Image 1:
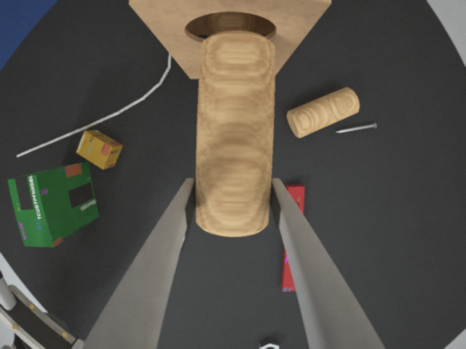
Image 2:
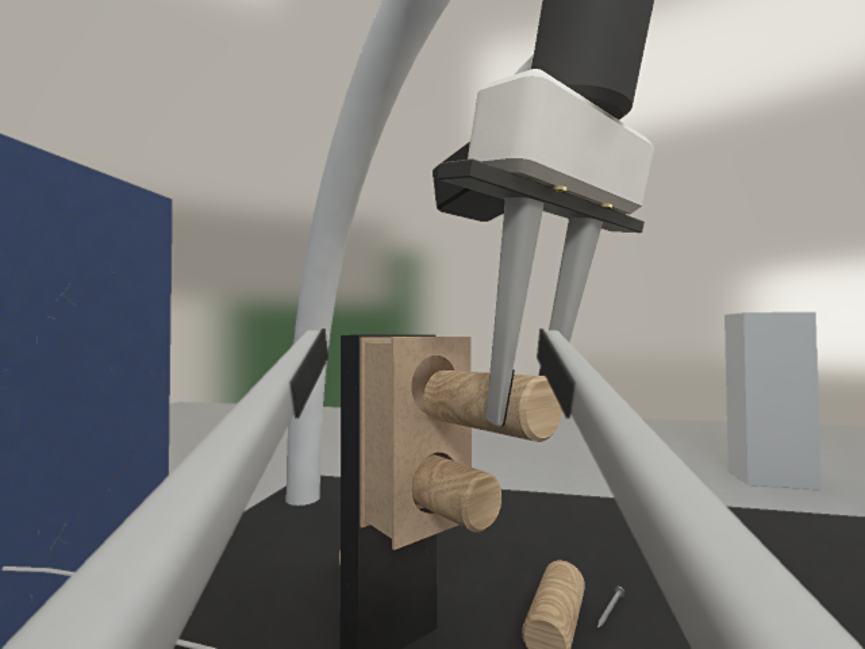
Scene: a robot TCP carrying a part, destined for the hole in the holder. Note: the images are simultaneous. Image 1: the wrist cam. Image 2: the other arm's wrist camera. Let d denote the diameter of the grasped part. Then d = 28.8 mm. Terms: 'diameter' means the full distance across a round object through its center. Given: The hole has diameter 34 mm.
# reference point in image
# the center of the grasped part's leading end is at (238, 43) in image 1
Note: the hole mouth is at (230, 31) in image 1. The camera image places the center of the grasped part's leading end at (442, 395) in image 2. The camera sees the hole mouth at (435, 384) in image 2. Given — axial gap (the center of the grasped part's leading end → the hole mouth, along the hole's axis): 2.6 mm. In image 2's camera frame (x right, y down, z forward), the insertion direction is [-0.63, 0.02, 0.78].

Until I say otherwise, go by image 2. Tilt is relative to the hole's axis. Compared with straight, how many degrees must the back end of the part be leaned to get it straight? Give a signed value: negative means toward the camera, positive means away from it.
+2°

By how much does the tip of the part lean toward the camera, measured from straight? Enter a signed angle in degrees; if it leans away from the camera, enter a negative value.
-2°

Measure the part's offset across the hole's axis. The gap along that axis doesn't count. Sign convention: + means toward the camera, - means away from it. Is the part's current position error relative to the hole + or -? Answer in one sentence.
The error is -.
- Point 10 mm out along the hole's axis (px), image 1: (230, 56)
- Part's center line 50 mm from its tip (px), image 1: (233, 169)
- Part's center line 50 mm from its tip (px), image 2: (506, 404)
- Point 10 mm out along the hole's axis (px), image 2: (446, 386)
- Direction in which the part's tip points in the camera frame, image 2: [-0.60, 0.05, 0.80]
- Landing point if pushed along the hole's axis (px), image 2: (439, 394)
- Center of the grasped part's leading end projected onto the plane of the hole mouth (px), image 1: (238, 37)
